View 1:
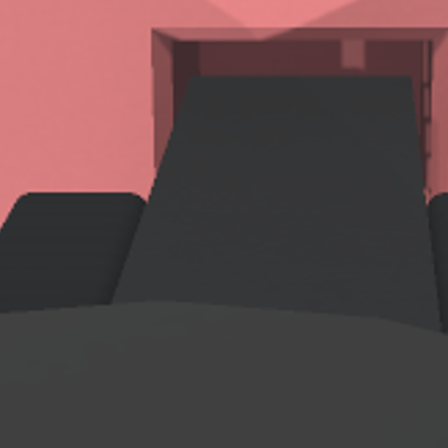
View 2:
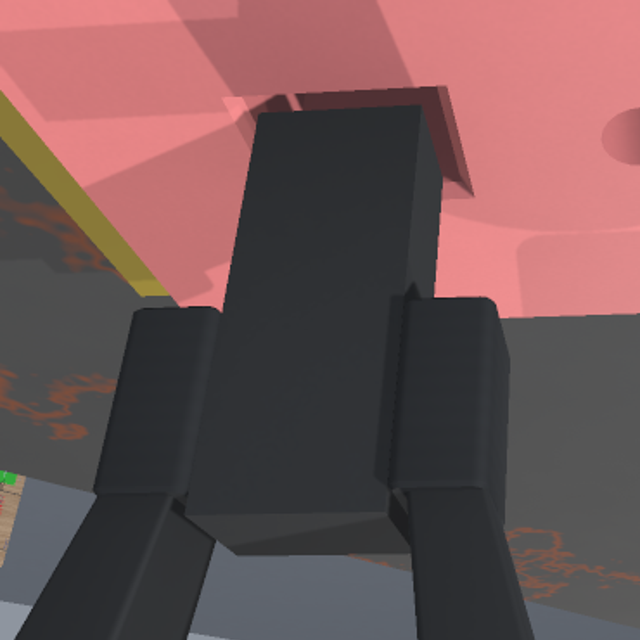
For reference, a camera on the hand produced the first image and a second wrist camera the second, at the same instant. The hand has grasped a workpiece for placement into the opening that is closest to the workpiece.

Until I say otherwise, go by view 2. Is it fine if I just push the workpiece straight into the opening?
Yes. It's lined up and straight, so guide it straight in.
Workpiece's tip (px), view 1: [301, 148]
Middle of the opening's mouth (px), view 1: [302, 137]
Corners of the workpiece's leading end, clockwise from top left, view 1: [190, 76], [411, 76], [410, 218], [193, 218]
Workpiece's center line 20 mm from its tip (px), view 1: [293, 233]
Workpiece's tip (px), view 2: [355, 147]
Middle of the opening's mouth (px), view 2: [356, 151]
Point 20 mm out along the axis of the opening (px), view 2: [340, 279]
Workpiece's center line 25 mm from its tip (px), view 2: [334, 311]
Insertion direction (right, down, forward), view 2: [0.01, -0.91, 0.43]
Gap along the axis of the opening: 0.2 mm
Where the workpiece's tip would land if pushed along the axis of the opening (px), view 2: [355, 146]
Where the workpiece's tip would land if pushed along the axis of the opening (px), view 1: [301, 147]
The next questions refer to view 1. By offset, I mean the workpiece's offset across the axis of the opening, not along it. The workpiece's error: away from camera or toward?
Away from the camera.
